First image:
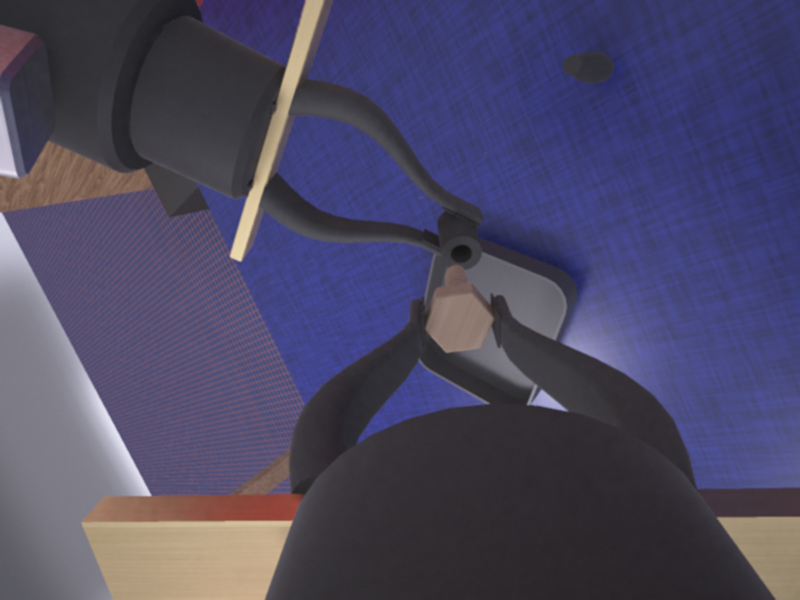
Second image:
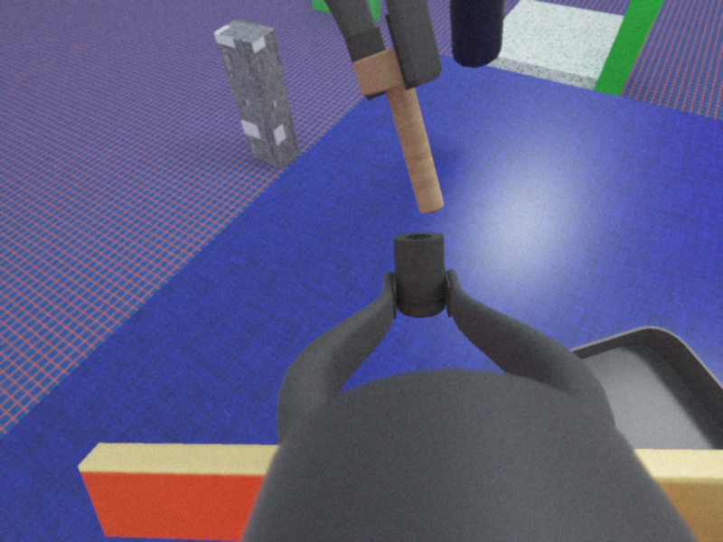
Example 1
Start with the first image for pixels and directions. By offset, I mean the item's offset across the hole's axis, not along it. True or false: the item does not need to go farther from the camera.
True
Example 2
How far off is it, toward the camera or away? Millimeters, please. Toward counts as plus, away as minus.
-3 mm
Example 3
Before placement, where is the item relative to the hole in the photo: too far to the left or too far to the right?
It's too far to the left.
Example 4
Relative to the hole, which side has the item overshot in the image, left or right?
Left
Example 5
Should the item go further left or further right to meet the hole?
right
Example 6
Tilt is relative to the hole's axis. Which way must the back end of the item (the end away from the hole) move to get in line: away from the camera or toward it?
Away from the camera
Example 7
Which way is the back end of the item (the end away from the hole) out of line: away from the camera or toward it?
Toward it
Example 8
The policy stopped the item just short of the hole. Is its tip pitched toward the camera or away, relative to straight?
Its tip is pitched away from the camera.
